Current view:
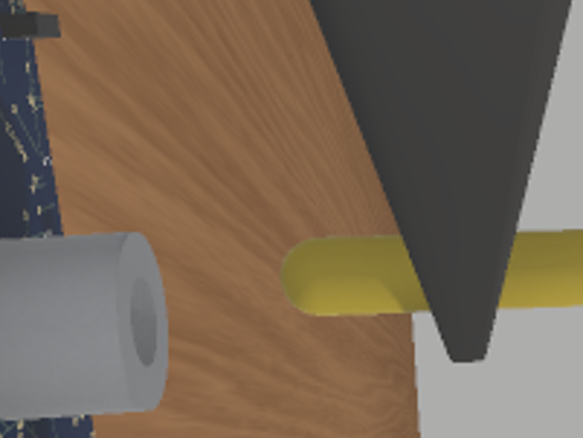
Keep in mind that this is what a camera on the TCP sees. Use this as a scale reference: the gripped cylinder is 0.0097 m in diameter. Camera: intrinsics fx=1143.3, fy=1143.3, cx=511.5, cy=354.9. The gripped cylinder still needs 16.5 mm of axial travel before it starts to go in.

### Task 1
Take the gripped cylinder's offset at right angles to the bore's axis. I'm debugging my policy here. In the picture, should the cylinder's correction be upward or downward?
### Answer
Downward
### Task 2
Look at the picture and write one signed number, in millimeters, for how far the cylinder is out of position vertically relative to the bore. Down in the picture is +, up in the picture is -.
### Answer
-4.2 mm
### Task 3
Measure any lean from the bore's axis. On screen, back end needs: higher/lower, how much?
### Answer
Higher, 2°
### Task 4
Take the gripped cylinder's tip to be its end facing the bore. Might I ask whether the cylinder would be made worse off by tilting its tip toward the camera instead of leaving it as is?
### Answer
Yes
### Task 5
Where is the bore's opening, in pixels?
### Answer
x=144, y=321
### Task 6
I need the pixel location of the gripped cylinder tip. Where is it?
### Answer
x=281, y=278
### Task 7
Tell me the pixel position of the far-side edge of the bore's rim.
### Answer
x=156, y=319
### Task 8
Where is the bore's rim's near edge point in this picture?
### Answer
x=131, y=323
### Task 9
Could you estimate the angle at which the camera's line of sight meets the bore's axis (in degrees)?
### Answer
75 deg
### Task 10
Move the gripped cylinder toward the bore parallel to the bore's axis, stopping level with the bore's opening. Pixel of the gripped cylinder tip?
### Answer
x=146, y=286
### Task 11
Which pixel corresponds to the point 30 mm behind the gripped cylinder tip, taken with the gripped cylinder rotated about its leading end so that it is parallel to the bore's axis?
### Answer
x=522, y=262
